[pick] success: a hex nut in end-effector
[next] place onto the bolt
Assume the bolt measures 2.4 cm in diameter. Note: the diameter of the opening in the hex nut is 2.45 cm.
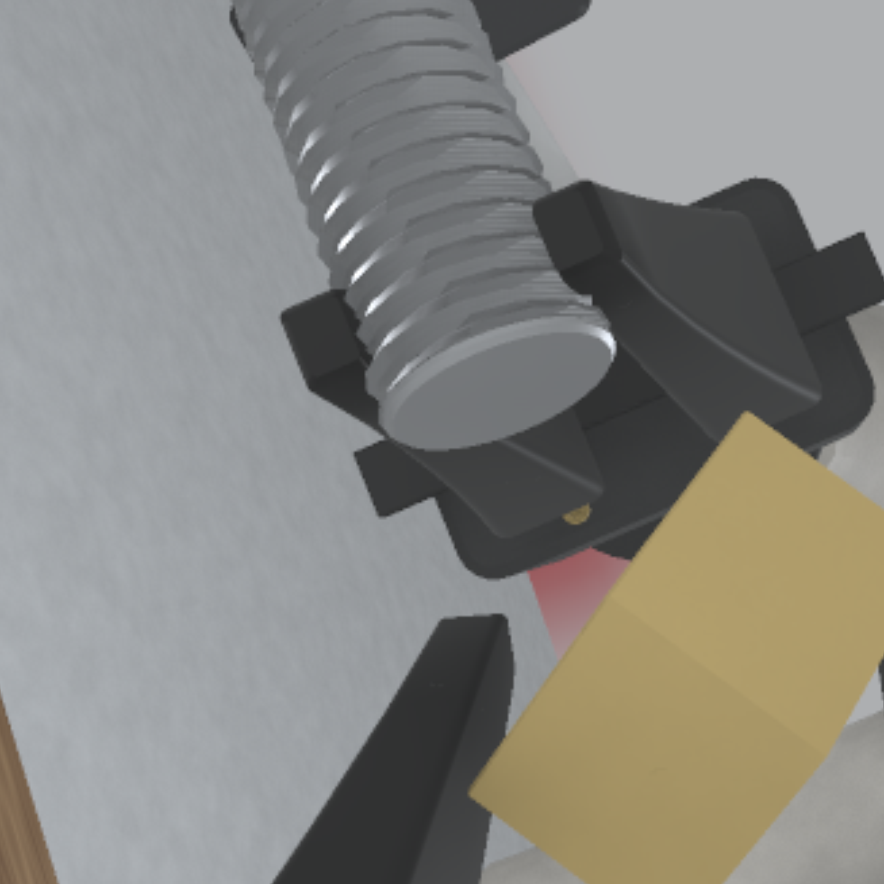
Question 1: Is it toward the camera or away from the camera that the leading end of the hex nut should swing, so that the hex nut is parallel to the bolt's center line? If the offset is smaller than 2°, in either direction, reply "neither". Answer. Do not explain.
Away

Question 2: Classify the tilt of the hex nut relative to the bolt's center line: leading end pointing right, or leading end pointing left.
Left

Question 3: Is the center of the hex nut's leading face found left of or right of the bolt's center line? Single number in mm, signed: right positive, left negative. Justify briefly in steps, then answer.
Leading end at [612, 597], bolt at [504, 393]
Gap along the axis ≈ 22.4 mm
Pushed straight on, it lands at [527, 383]
Its miss has a component of 24.3 px right
Scale that way ≈ 10.66 px/mm
Offset = 24.3 / 10.66 = 2.3 mm
=> 2.3

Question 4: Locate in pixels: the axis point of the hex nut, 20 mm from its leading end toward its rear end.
[793, 730]

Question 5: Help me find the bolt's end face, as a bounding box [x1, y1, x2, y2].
[393, 332, 611, 449]

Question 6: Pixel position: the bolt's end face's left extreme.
[395, 436]

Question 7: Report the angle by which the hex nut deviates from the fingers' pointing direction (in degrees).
74°

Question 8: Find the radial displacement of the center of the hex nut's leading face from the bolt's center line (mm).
2.3 mm
